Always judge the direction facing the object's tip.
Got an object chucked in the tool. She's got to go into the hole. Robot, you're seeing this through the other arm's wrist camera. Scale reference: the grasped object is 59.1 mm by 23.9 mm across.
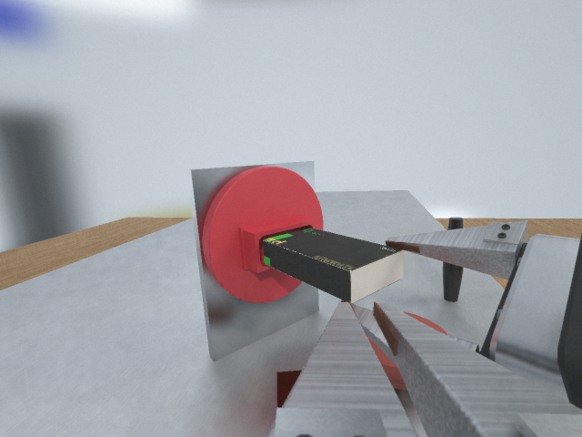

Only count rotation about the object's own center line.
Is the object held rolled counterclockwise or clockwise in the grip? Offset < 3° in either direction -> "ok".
Counterclockwise
